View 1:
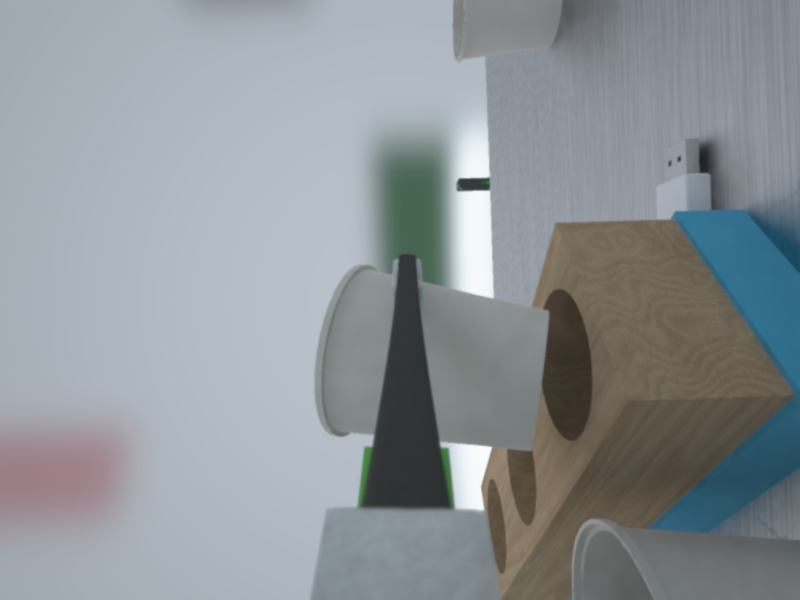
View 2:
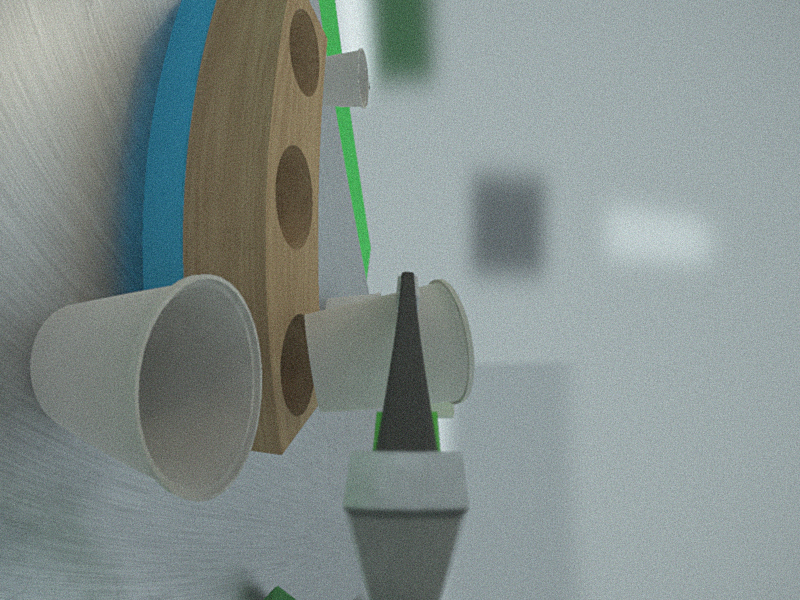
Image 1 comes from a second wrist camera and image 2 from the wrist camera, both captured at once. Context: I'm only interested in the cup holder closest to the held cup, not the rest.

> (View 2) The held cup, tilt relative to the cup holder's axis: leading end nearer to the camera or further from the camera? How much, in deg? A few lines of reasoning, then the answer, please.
If it were straight, the held cup would be seen about 72° from end-on
It's seen about 88° from end-on
Its back end leans 88 - 72 = 16° further from the camera, so its leading end points nearer to the camera
Answer: nearer, 16 deg
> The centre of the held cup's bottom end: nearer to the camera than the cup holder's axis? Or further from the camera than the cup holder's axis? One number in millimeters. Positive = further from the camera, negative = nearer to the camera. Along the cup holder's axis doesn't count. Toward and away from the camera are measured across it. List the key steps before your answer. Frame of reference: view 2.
View 2: leading end at (312, 363), cup holder at (300, 365)
View 1: leading end at (539, 379), cup holder at (561, 363)
Let g be the gap along the axis, d the offset away from view 2's camera, and s the offset downward in view 2
s ≈ -0.8 mm
In view 2 it looks 4.7 mm out along the axis: 0.94 g + 0.34 d = 4.7
In view 1 it looks 4.4 mm across the axis (down is positive): -0.95 d - 0.3 s = 4.4
Solving: g = 6.6 mm, d = -4.4 mm
Answer: -4.4
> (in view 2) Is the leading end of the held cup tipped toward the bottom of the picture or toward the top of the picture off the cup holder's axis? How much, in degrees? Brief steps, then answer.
Leading end at (312, 363)
50 mm back along its center line: (432, 344)
If it were straight, that would be at (440, 367)
The difference has a component of 24.1 px toward the top of the picture
At about 2.5 px/mm, that's 24.1 / 2.5 = 9.6 mm
Its back end leans asin(9.6 / 50) = 11° that way, so its leading end points toward the bottom of the picture
Answer: down, 11 deg
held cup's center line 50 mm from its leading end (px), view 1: (373, 352)
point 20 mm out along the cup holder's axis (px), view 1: (491, 365)
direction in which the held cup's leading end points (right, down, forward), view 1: [0.95, 0.13, -0.27]
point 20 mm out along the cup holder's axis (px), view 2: (347, 367)
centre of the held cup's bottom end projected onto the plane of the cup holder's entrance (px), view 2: (296, 363)
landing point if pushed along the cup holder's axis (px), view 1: (563, 379)
